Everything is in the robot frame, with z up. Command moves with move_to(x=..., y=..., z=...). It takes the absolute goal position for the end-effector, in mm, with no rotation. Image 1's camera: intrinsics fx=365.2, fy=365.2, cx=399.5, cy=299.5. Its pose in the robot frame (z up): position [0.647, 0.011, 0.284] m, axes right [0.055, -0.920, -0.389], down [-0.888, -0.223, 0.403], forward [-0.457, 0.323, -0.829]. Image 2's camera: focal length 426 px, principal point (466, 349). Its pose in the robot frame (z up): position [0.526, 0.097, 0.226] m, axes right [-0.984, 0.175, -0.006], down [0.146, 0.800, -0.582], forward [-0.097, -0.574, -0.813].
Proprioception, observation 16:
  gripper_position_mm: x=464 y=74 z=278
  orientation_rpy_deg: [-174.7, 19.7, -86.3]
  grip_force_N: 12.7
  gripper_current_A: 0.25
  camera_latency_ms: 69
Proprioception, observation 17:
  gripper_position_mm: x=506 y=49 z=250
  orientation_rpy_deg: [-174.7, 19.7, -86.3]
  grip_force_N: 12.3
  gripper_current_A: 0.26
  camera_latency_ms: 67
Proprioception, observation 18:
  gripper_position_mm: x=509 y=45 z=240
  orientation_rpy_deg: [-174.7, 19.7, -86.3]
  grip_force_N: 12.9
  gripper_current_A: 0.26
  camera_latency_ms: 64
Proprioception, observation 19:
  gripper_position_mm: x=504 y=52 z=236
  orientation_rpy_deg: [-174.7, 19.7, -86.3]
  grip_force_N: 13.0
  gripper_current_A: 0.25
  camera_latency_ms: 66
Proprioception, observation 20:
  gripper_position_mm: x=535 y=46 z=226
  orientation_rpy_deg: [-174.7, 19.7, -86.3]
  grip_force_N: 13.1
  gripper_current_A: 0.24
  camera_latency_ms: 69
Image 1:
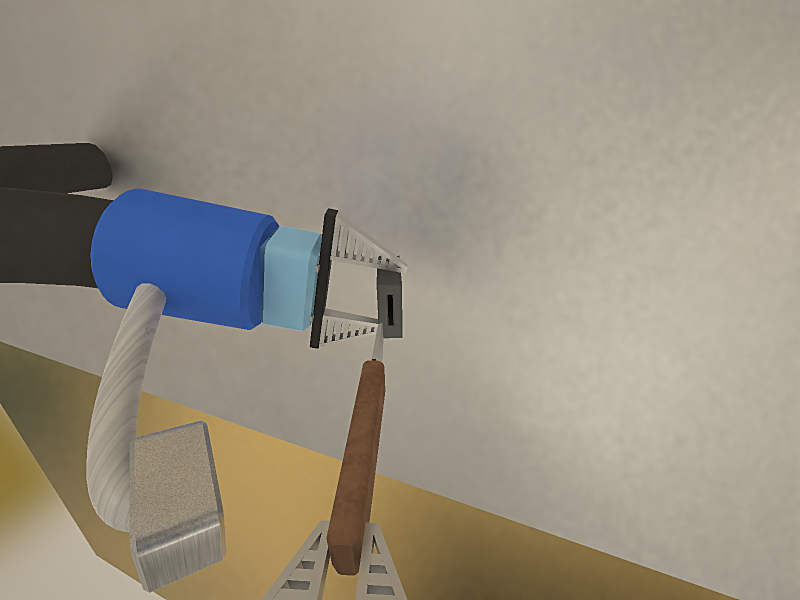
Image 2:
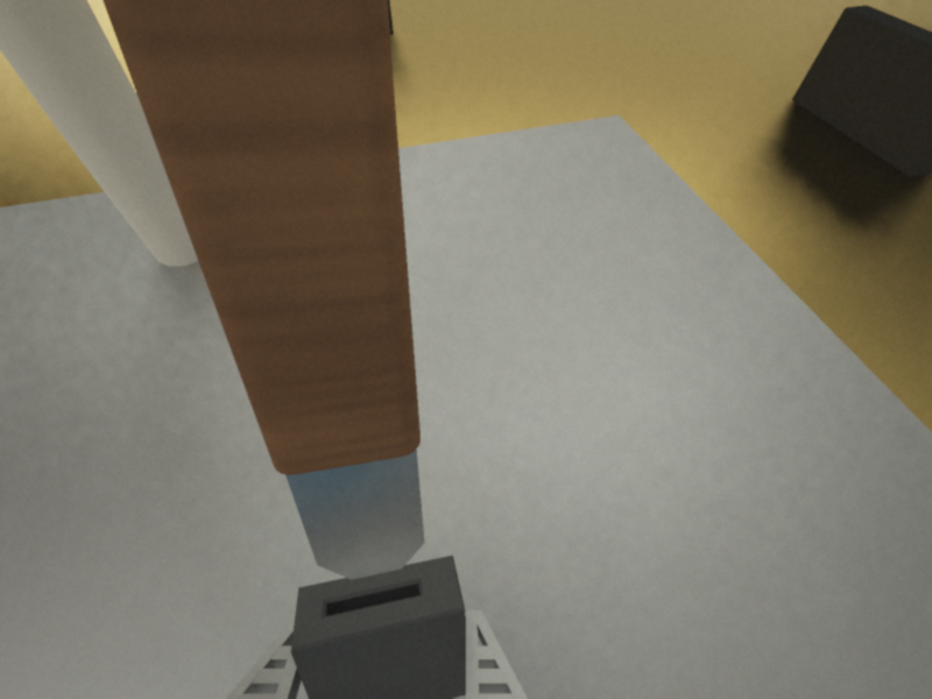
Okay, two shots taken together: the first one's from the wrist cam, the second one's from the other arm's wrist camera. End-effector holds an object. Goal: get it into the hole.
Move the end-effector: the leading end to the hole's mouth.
move_to(x=539, y=48, z=210)
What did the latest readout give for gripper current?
0.24 A
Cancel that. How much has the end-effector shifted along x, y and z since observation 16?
x=71 y=-28 z=-52
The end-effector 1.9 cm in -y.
move_to(x=535, y=27, z=226)
